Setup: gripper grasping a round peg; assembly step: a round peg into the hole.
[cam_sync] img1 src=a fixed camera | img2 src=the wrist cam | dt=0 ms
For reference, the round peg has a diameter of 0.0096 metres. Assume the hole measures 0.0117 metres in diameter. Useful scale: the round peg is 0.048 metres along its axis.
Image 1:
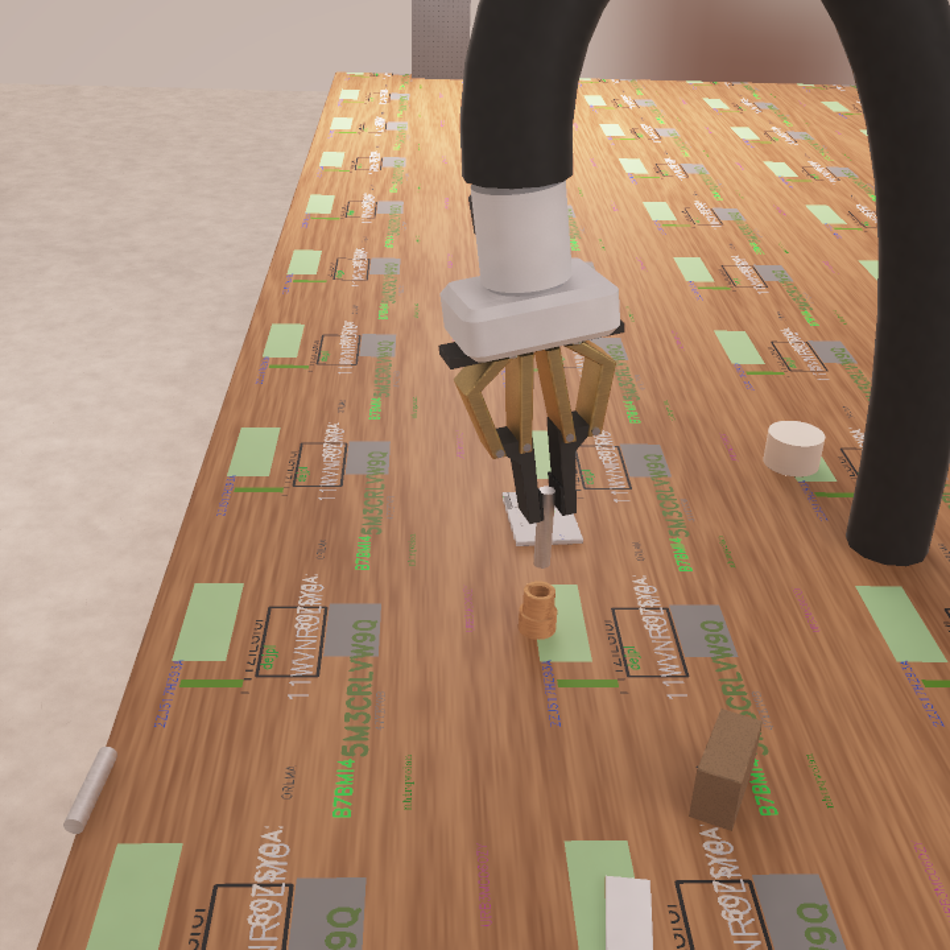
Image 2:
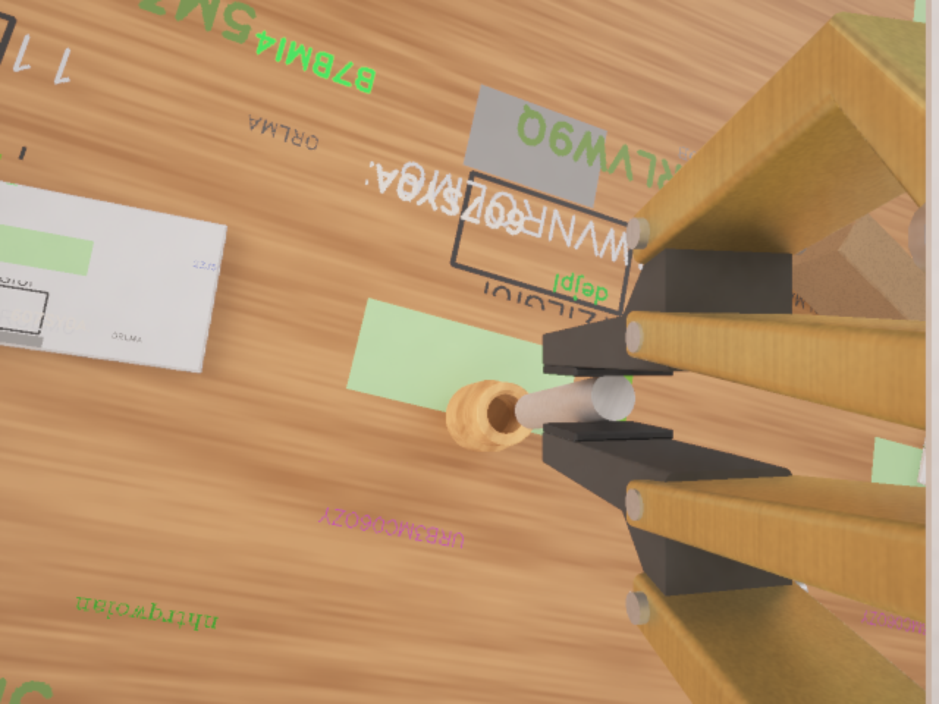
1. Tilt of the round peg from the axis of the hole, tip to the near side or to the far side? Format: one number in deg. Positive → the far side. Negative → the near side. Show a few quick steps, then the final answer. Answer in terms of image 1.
If it were straight, the round peg would be seen about 56° from end-on
It's seen about 58° from end-on
Its tail end leans 58 - 56 = 2° to the far side, so its tip points to the near side
Answer: -2

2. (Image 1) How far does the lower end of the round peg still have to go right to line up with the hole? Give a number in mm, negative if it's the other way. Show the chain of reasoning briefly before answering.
Tip at (541, 564), hole at (539, 589)
Gap along the axis ≈ 18.6 mm
Pushed straight in, it lands at (539, 590)
Its miss has a component of 0.0 px left
Scale that way ≈ 1.71 px/mm
Offset = 0.0 / 1.71 = 0.0 mm
Answer: 0.0
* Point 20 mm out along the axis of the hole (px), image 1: (541, 561)
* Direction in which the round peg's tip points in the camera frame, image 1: [-0.04, 0.89, 0.46]
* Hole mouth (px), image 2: (507, 413)
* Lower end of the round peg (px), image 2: (532, 411)
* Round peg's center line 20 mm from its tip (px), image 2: (560, 406)
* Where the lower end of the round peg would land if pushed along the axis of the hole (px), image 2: (508, 414)

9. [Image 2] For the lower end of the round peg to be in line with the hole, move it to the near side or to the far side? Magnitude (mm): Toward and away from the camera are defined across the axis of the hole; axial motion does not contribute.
Near side, 0.3 mm
